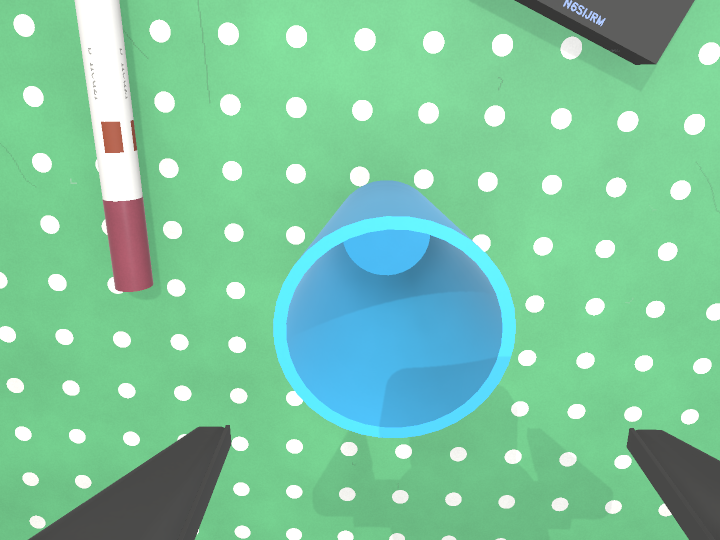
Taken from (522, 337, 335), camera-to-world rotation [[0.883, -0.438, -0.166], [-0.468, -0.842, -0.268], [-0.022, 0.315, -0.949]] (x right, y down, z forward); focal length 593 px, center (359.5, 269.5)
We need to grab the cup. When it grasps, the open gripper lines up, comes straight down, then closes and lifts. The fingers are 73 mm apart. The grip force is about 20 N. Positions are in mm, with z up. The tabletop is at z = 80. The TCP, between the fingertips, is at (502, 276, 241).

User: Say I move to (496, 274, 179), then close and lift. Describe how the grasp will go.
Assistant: It's held firmly, and lifts cleanly.

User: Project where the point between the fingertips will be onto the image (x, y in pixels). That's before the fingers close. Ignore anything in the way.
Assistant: (393, 322)

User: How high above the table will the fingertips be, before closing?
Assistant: 99 mm
